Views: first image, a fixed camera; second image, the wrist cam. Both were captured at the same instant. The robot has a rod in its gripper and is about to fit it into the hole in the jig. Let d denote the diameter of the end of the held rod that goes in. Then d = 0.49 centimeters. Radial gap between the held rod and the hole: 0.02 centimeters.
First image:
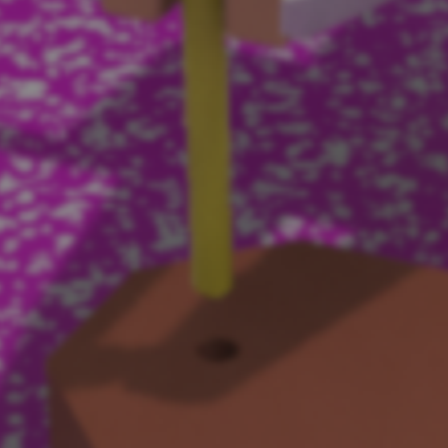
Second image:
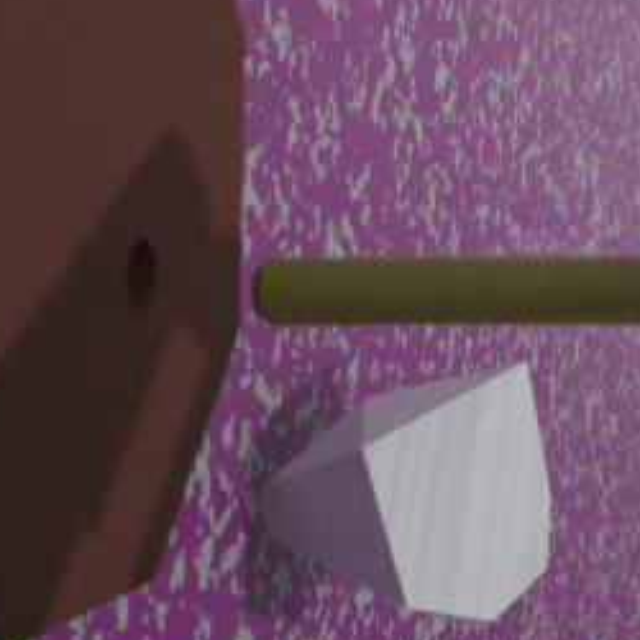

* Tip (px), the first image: [212, 289]
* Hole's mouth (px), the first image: [217, 350]
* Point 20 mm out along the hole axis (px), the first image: [216, 206]
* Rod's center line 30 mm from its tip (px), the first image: [205, 67]
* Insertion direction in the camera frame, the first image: [-0.03, 0.86, 0.51]
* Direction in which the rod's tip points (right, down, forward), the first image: [-0.01, 0.84, 0.54]
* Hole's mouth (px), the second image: [141, 276]
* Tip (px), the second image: [258, 291]
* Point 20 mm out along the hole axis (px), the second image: [424, 283]
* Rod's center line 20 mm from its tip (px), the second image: [542, 290]
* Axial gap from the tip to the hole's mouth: 8.2 mm
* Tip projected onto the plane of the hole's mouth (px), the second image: [143, 288]
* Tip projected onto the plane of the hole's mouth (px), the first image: [213, 347]

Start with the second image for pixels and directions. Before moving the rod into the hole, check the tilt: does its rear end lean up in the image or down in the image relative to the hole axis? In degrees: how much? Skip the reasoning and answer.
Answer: Up, 2°

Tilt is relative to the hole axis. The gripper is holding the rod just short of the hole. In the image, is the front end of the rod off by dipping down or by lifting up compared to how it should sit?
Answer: down

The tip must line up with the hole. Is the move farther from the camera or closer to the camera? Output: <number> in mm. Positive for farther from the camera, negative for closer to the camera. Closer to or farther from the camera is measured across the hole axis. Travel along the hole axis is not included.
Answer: -0.3

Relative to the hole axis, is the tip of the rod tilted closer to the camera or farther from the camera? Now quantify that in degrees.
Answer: Closer, 2°
